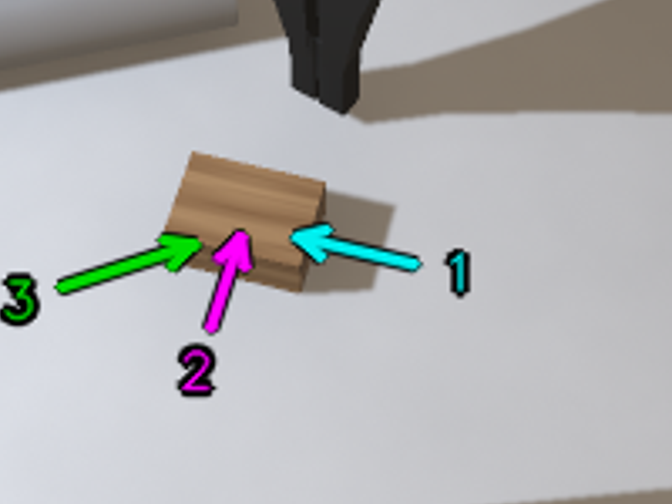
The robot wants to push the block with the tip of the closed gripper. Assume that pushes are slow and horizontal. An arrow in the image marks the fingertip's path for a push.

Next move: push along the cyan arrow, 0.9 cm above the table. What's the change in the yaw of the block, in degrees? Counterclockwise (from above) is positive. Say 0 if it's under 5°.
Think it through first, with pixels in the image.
The push goes from (414, 264) to (297, 237).
In the image, it goes mostly left.
The center of mass is at (246, 222).
The push's line passes through the center of mass.
Pushing left, through the center of mass, slides it with almost no turn.
Answer: 0
